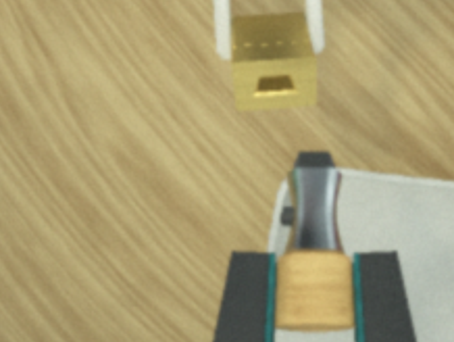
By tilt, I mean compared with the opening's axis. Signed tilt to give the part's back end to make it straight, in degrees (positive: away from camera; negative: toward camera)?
-4°

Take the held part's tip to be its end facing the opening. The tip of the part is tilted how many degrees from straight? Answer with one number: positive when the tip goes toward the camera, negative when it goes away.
+4°

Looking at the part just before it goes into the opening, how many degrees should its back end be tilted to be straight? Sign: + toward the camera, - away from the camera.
+4°

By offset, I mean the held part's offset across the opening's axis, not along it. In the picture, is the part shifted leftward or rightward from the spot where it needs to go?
It's shifted rightward.

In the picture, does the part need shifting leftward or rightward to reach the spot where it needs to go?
It needs shifting leftward.

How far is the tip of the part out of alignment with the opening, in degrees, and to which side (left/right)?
8 degrees, right

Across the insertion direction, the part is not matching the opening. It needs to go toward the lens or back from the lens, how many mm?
Toward the lens, 6 mm.

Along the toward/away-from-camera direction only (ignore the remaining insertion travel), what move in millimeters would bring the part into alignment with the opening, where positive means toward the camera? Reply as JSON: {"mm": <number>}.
{"mm": 6}

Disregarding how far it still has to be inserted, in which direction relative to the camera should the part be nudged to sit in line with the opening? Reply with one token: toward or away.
toward
